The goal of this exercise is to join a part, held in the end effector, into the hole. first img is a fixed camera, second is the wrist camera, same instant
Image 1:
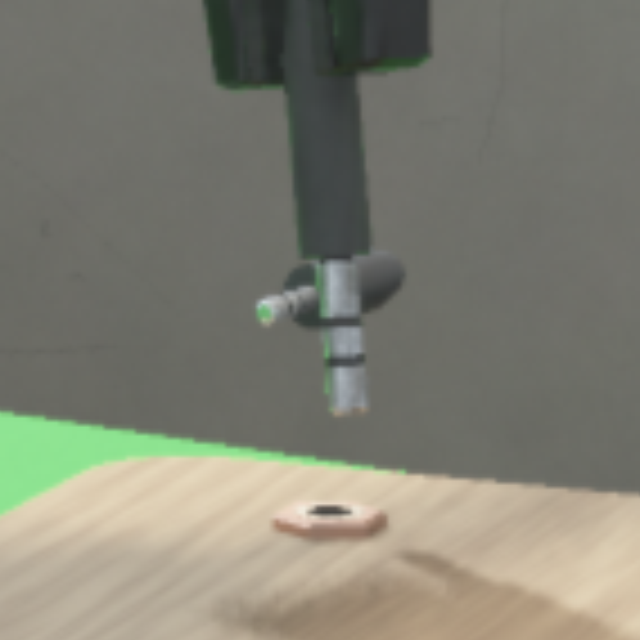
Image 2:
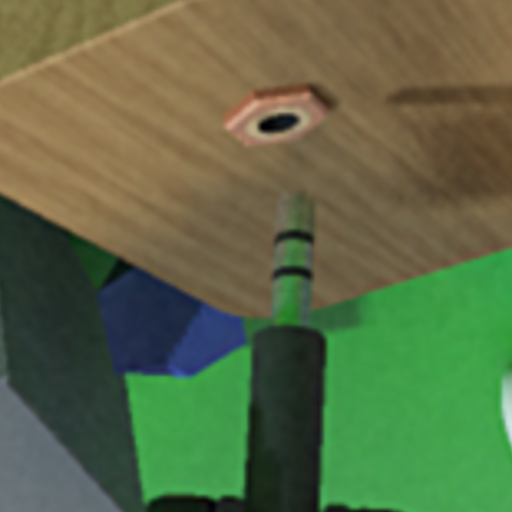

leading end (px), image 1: [349, 414]
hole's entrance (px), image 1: [329, 511]
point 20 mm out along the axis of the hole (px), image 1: [331, 289]
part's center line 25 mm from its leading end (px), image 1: [325, 132]
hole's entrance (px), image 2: [278, 123]
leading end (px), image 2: [297, 196]
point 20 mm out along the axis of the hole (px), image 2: [315, 323]
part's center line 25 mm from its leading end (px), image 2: [283, 458]
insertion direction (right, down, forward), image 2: [-0.13, -0.95, 0.27]
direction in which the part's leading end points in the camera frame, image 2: [0.09, -0.94, 0.33]
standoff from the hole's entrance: 9 mm
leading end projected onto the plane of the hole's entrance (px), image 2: [281, 112]
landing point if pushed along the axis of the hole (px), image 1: [348, 508]

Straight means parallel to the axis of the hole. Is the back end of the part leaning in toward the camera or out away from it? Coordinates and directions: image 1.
away

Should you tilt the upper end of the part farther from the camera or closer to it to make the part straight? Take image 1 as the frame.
closer

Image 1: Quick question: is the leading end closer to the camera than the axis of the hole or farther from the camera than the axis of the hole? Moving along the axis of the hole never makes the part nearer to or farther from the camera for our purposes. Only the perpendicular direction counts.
farther

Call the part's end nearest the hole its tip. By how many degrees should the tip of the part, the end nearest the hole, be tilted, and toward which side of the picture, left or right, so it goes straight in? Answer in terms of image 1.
5° to the left

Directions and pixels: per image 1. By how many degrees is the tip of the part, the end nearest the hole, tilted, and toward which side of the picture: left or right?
5° to the right
